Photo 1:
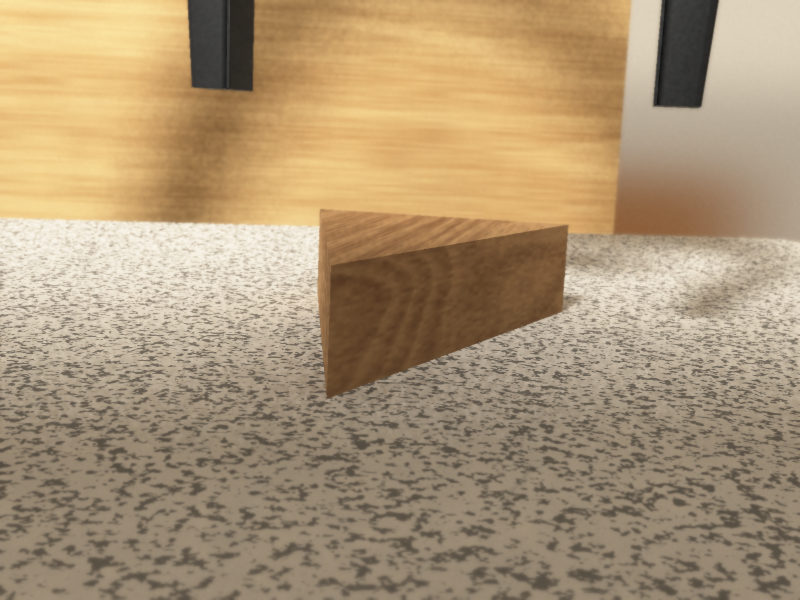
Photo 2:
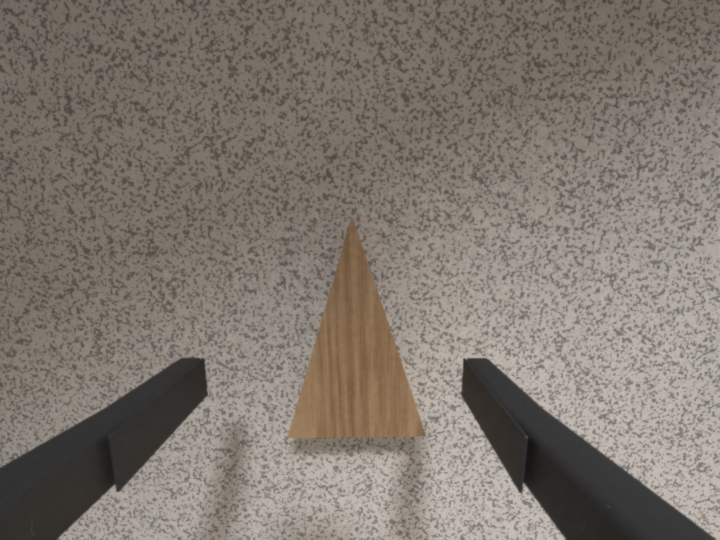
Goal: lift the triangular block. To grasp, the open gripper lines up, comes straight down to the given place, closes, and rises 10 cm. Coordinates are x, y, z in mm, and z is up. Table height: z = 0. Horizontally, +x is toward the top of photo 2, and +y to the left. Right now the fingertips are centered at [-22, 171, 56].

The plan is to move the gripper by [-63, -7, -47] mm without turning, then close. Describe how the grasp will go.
The fingers miss it, and close on air.

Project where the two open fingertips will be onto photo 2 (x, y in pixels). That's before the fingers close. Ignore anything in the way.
[273, 434] and [438, 435]

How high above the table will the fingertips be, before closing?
8 mm

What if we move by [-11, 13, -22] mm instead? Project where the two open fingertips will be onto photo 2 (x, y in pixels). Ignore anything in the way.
[206, 373] and [413, 373]
